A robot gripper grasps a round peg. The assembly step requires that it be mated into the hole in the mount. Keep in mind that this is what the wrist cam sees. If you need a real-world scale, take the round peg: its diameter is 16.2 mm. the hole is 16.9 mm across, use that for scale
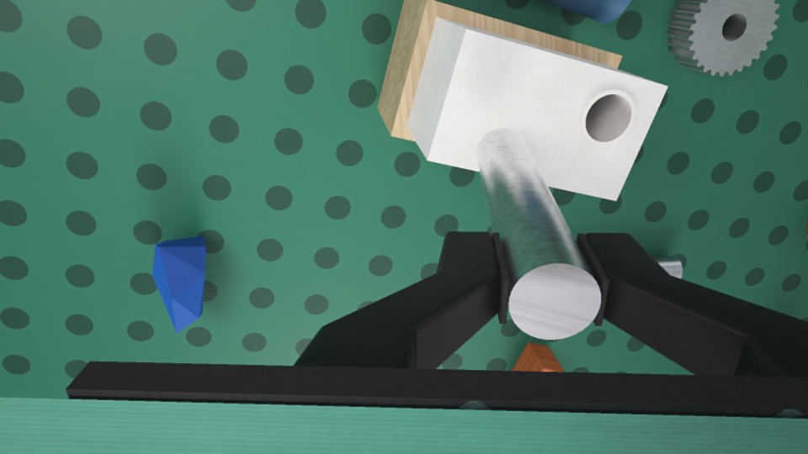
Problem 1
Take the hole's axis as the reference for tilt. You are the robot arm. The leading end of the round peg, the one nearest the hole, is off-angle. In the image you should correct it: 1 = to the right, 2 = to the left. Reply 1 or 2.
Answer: 2
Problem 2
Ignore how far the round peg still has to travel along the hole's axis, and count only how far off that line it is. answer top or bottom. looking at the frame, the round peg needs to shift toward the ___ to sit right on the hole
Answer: top
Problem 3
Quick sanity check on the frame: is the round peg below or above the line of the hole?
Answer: Below
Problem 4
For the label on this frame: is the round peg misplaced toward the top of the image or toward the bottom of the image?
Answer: Bottom
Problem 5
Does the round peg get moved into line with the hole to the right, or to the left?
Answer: right
